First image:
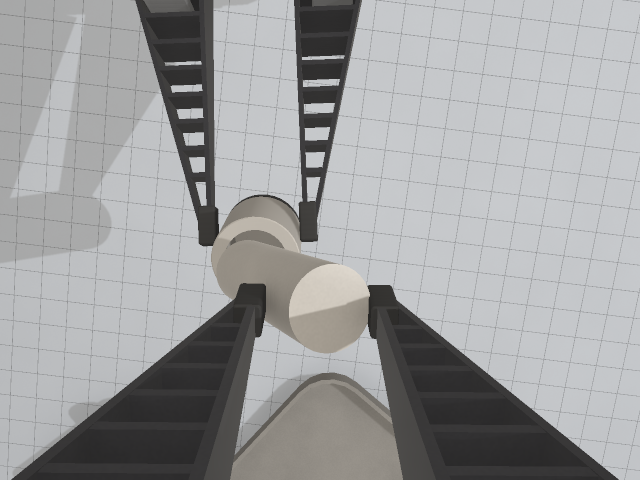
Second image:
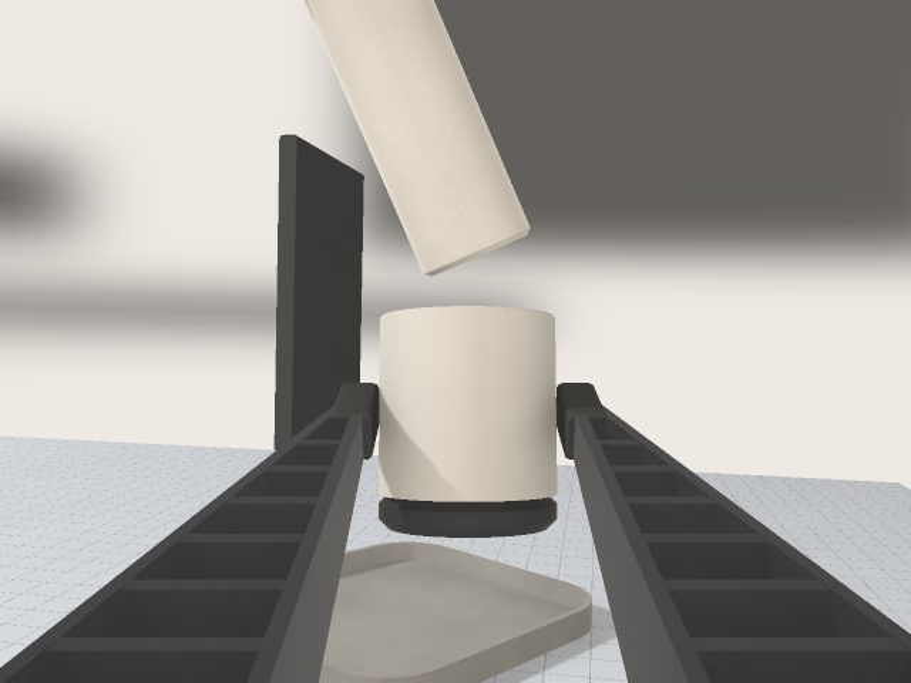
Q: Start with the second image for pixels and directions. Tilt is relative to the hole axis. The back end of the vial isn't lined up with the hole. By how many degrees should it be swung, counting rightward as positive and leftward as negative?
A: +23.3°
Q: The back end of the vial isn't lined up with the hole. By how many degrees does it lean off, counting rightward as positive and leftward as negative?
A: -23.3°
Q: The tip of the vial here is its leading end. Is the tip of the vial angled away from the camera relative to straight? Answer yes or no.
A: yes
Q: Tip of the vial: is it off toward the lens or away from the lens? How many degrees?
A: Away from the lens, 11.3°
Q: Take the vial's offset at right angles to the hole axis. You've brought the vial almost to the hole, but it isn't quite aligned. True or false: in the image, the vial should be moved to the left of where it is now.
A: True
